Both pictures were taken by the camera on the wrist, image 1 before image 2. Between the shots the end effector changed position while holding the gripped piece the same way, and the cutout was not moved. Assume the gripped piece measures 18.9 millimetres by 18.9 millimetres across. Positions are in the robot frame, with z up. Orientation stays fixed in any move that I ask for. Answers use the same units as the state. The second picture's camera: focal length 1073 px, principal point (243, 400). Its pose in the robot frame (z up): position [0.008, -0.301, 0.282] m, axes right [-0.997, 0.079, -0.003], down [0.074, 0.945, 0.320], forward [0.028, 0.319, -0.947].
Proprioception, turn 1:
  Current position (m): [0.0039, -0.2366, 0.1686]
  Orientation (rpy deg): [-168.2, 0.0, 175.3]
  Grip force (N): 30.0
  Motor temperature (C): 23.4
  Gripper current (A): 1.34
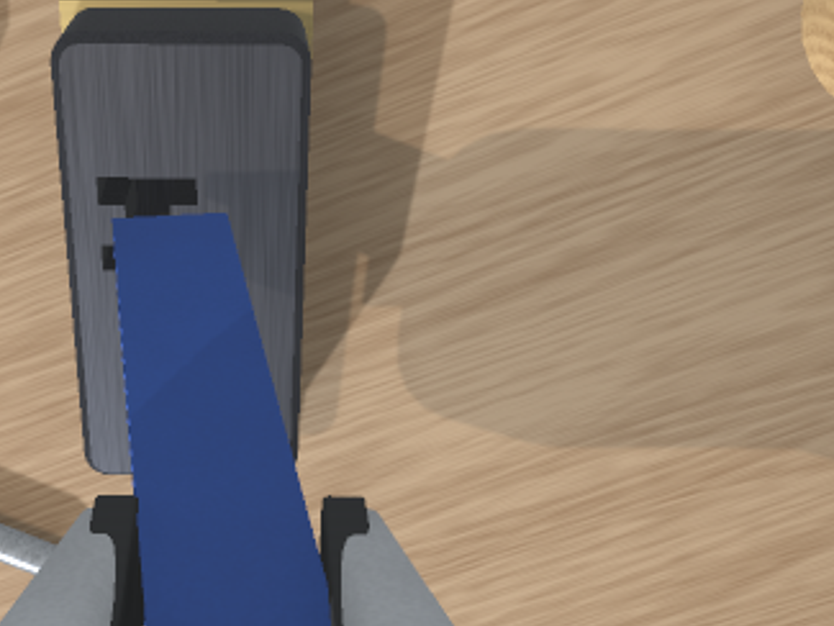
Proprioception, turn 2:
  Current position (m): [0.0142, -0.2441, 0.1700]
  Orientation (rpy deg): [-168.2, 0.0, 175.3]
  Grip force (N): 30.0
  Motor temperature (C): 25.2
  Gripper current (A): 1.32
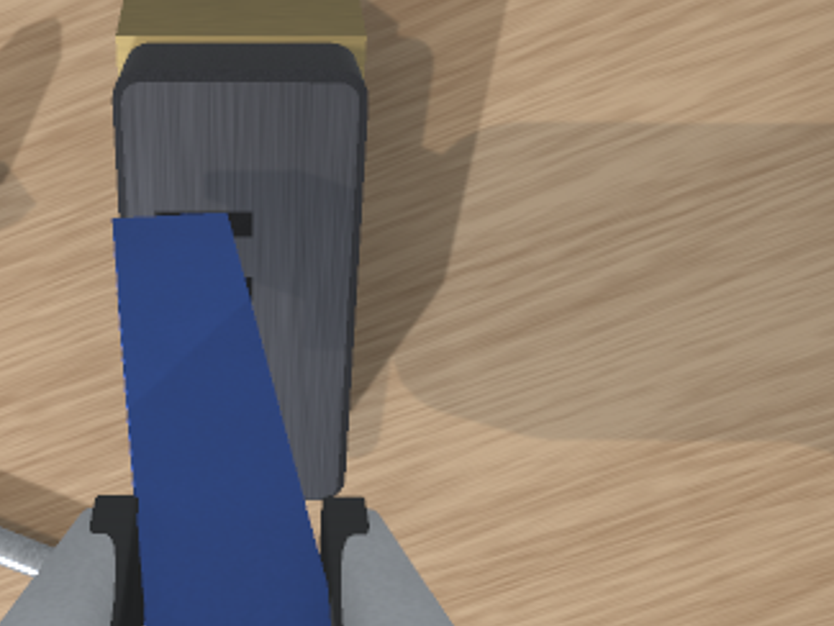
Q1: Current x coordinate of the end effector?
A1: 0.0142
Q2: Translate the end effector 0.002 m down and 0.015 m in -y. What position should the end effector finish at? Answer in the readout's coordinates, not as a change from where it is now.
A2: [0.0142, -0.2591, 0.1680]
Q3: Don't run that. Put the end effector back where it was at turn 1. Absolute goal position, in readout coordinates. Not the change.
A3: [0.0039, -0.2366, 0.1686]
